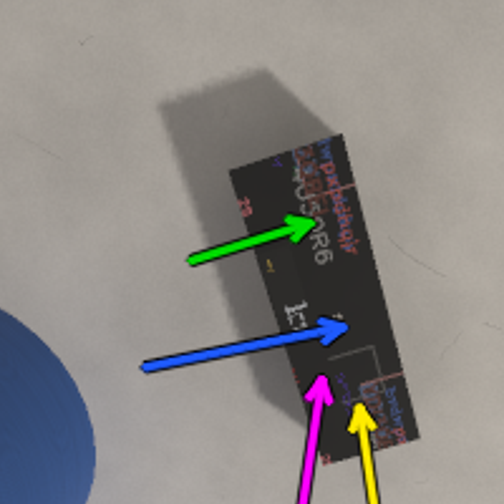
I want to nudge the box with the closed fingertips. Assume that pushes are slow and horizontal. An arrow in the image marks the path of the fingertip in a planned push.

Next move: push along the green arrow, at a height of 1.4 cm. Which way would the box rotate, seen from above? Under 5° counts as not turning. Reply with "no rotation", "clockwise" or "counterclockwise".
clockwise
